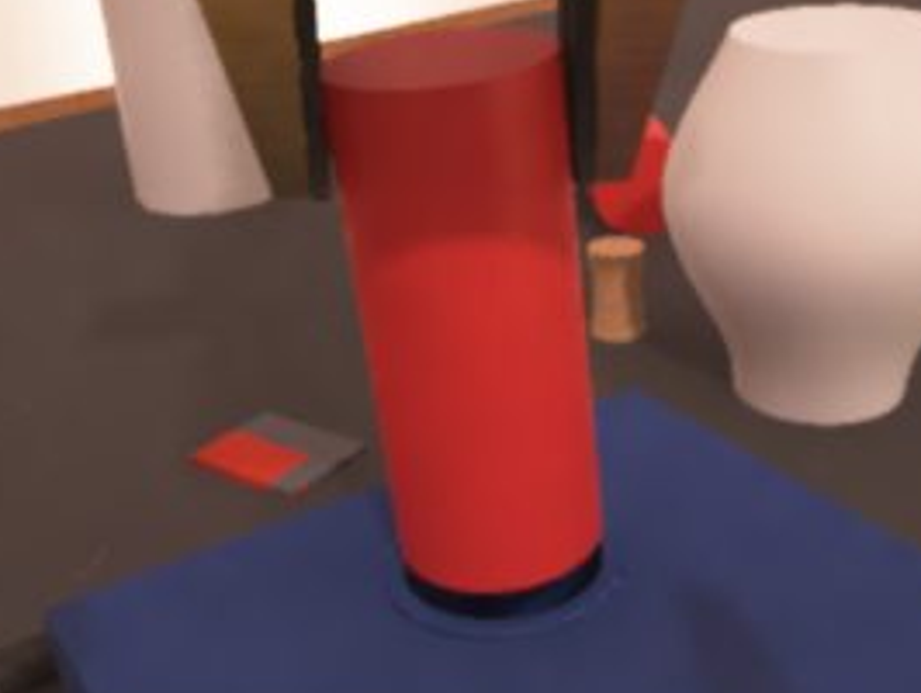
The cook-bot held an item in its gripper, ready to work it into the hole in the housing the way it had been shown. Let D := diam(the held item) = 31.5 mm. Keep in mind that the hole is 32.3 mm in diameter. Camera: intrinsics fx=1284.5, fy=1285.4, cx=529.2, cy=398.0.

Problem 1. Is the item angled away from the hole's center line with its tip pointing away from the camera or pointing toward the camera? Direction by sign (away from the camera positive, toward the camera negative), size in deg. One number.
1

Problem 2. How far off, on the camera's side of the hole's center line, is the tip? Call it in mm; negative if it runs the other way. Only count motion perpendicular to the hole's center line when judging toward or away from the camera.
2.2

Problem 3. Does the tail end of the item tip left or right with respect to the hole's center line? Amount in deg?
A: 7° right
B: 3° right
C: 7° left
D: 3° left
D

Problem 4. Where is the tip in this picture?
(501,530)

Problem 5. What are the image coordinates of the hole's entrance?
(502,557)

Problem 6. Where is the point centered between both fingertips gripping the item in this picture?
(449,174)

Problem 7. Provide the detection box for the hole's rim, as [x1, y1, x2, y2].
[402, 503, 603, 620]

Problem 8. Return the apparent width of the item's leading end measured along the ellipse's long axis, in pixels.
201 px

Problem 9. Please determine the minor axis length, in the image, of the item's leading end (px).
113 px

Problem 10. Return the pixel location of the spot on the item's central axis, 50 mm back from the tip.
(461,229)

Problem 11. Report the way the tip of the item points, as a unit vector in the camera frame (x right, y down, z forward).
[0.10, 0.88, 0.47]

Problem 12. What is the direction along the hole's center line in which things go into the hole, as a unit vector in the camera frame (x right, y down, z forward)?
[0.05, 0.88, 0.46]

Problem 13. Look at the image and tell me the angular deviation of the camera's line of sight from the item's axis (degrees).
56°

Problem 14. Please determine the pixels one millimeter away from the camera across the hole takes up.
3.6

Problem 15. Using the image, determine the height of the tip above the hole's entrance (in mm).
6.6 mm

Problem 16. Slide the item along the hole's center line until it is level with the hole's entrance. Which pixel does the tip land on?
(504,565)

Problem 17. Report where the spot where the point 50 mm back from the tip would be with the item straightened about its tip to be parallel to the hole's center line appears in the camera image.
(478,227)
